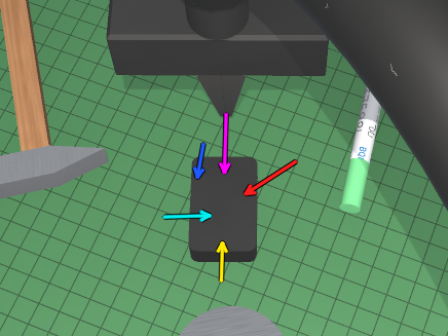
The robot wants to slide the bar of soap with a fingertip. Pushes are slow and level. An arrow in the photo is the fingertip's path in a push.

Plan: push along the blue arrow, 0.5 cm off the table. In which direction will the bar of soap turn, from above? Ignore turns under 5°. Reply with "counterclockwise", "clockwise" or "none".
counterclockwise
